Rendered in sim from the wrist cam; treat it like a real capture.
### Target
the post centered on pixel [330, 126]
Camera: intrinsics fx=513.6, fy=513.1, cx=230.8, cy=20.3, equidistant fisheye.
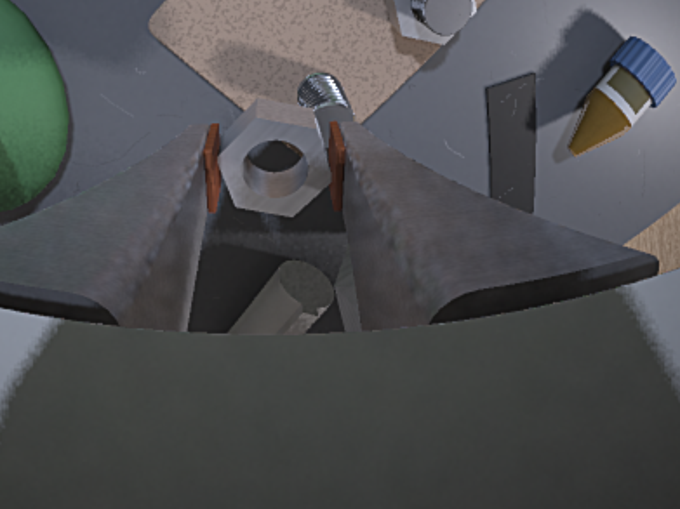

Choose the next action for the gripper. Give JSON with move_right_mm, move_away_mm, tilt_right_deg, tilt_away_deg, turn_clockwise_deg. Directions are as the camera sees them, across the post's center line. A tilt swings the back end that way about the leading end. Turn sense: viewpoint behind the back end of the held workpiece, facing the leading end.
{"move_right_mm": 16.4, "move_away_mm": 5.0, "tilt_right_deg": 2, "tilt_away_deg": 5, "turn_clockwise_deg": 0}
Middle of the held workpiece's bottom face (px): [274, 146]
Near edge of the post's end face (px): [326, 105]
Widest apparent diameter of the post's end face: 49 px
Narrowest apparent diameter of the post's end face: 42 px
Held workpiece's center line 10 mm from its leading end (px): [275, 163]
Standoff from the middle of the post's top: 12.7 mm
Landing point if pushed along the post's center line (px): [272, 124]
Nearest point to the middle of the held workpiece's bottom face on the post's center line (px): [337, 148]
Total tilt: 5°
